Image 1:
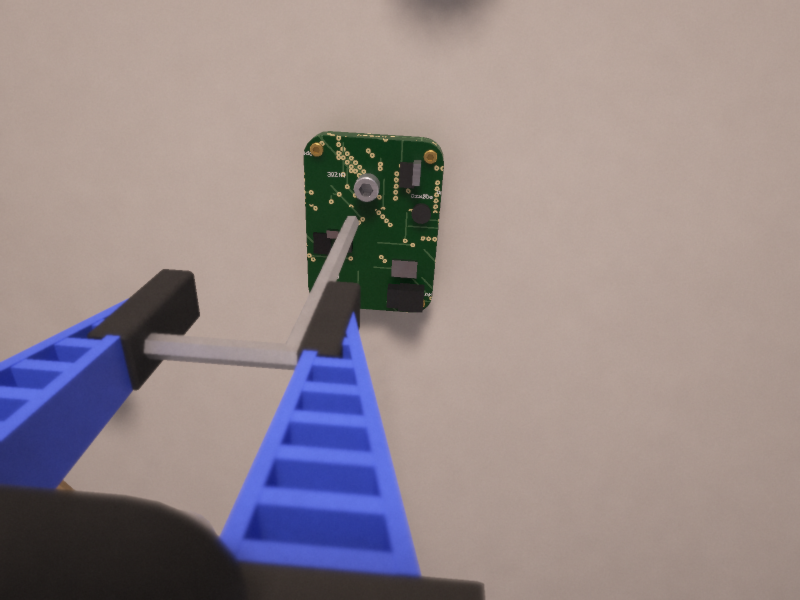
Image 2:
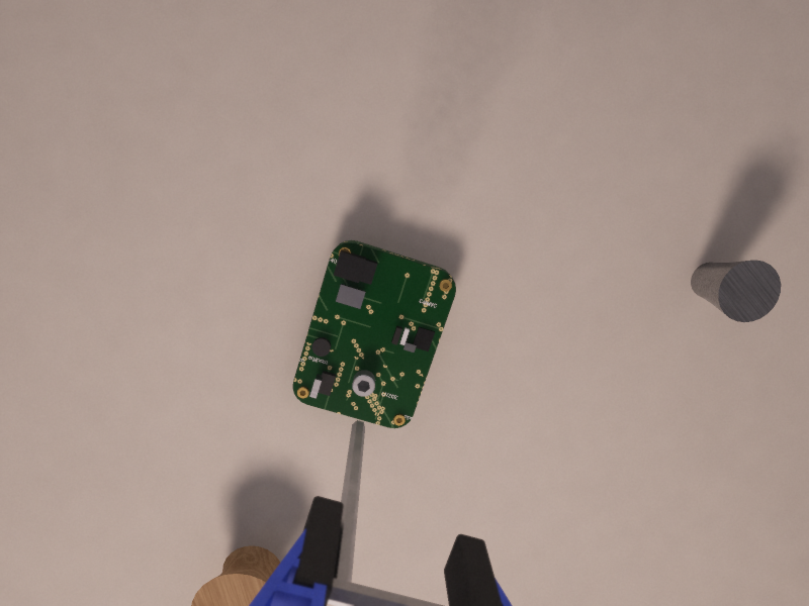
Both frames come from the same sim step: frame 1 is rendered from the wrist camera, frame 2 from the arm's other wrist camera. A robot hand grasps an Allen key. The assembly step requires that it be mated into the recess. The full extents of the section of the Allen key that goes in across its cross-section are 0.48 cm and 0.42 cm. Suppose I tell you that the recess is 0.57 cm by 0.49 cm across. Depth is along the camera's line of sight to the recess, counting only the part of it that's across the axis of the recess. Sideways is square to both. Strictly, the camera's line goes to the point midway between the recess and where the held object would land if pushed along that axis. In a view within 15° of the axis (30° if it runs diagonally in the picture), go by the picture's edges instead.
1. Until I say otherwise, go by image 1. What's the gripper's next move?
It's lined up and straight, so guide it straight in.
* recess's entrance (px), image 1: (366, 190)
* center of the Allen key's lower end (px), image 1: (352, 221)
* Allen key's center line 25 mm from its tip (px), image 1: (338, 251)
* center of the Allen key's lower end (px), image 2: (358, 425)
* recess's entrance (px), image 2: (363, 386)
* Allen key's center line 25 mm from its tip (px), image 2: (354, 462)
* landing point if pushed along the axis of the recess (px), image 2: (363, 386)
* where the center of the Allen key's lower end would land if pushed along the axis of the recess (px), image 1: (366, 190)
